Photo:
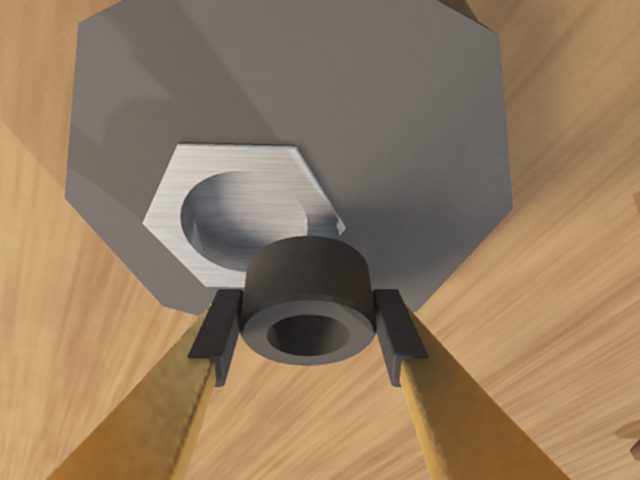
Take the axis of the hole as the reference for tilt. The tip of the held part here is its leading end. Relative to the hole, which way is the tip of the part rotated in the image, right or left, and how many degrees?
Left, 2 degrees
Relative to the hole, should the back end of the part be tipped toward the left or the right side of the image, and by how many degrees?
Toward the left side, 2 degrees
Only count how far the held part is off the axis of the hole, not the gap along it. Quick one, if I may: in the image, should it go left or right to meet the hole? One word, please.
left
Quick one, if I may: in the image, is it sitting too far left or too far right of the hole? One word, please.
right
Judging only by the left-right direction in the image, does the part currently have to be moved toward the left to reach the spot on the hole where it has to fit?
Yes
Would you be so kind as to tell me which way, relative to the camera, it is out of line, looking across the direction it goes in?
Away from the camera
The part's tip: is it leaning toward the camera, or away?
toward
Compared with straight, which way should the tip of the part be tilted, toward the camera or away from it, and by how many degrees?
Away from the camera, 8°
